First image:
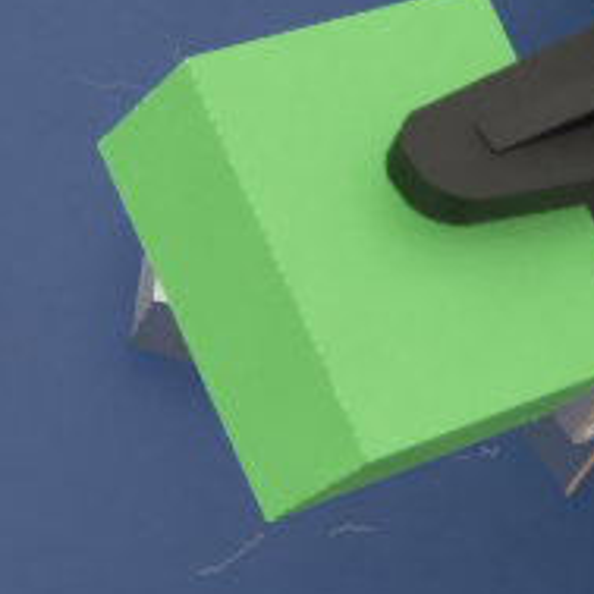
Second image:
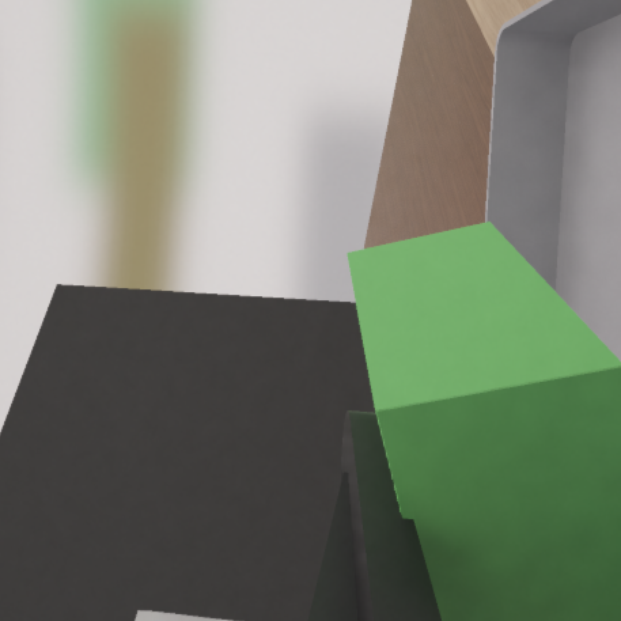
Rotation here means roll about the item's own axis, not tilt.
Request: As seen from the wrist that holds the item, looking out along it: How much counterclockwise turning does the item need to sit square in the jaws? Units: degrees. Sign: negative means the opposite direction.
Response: -18

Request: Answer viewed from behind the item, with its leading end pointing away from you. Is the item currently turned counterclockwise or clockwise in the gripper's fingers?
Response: counterclockwise

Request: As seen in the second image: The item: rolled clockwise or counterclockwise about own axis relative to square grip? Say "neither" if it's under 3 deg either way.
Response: counterclockwise
